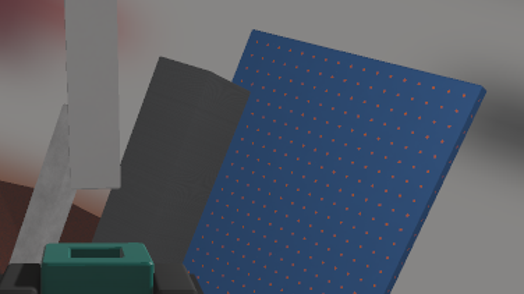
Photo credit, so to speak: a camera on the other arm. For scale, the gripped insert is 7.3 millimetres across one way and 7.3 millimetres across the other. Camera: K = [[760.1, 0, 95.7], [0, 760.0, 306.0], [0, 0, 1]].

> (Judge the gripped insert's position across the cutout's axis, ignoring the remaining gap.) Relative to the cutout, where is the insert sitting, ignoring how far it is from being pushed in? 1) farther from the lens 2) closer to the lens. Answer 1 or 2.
2
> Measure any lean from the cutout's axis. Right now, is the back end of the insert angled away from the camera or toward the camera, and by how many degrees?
Away from the camera, 3 degrees
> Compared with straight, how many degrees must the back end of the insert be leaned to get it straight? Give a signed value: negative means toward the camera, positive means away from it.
-3°
